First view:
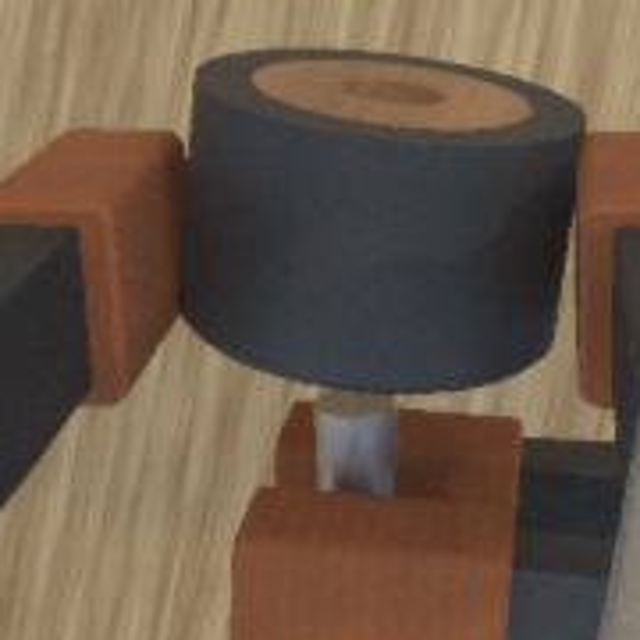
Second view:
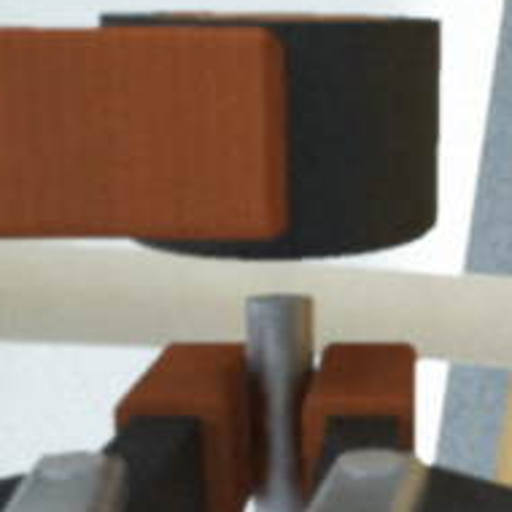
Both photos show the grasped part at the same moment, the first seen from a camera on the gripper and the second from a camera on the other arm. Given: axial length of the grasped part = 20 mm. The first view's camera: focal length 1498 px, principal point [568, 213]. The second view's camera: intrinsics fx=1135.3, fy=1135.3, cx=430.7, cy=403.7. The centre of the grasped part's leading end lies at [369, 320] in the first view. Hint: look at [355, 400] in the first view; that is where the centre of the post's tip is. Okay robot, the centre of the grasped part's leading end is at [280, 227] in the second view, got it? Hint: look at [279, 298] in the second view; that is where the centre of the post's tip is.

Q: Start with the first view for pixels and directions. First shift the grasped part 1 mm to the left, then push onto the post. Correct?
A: Not yet. Swing the grasped part's rear end 8 deg to the left, pivoting on its leading end. Then make that move, and guide it straight on.
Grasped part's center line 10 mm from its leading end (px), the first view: [381, 207]
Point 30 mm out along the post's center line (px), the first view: [341, 52]
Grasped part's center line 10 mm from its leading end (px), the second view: [277, 123]
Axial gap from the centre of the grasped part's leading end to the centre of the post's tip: 7 mm
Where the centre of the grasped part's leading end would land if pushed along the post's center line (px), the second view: [282, 299]
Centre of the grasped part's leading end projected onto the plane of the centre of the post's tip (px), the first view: [371, 398]
